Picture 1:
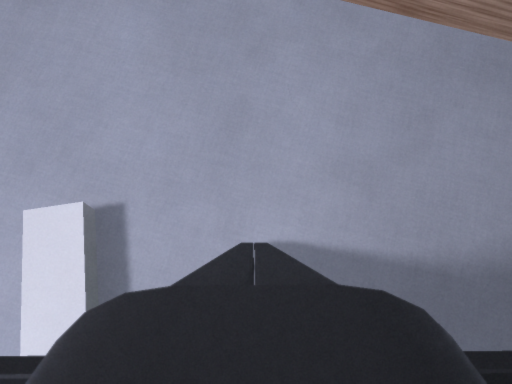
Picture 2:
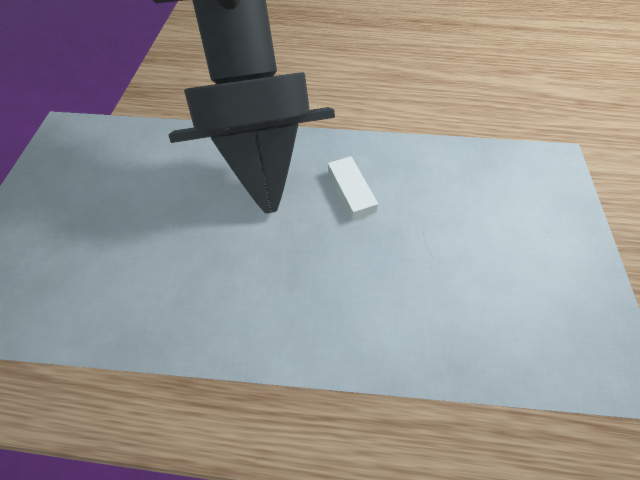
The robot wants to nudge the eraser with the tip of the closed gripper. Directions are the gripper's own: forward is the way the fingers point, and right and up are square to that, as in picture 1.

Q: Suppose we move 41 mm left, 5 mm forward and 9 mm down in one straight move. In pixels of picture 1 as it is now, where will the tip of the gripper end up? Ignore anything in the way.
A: [144, 271]

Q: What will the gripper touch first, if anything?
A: The table

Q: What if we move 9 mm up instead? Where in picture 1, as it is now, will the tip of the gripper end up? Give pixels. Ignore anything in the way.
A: [255, 231]

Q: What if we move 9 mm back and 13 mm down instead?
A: [254, 300]
